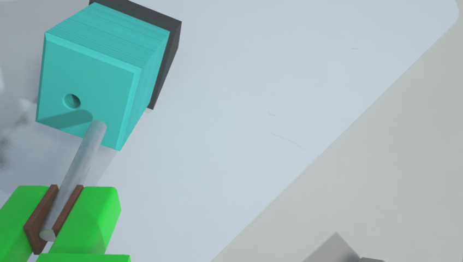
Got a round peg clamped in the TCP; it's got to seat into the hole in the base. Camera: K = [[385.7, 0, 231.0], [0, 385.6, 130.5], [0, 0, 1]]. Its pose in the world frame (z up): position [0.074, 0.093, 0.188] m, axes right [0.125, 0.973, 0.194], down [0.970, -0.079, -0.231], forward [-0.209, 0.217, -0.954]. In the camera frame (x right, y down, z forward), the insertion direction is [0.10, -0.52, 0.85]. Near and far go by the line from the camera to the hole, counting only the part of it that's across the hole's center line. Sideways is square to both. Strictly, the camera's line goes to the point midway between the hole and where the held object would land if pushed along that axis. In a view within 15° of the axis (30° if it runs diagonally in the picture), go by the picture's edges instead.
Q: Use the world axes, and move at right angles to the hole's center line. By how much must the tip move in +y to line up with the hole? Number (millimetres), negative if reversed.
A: -12
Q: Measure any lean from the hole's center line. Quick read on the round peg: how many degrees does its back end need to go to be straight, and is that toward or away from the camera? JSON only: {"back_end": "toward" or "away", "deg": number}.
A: {"back_end": "toward", "deg": 4}
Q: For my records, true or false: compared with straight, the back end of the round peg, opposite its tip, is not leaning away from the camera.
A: False
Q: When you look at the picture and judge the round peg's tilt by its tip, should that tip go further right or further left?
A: The tip should go further right.
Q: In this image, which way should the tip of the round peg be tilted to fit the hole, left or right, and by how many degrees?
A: Right, 9 degrees
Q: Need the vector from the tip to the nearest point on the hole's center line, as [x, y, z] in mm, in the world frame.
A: [-5.5, -12.3, -0.4]
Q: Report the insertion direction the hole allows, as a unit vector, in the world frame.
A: [-0.67, 0.32, -0.67]
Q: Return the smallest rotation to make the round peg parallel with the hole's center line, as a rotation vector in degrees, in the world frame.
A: [1, -8, -5]
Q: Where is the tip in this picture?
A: (99, 125)
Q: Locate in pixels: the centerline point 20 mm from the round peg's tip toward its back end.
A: (80, 166)
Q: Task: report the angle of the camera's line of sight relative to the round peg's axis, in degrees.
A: 44
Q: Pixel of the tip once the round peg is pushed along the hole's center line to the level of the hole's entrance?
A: (107, 113)
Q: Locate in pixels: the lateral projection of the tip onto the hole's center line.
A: (60, 113)
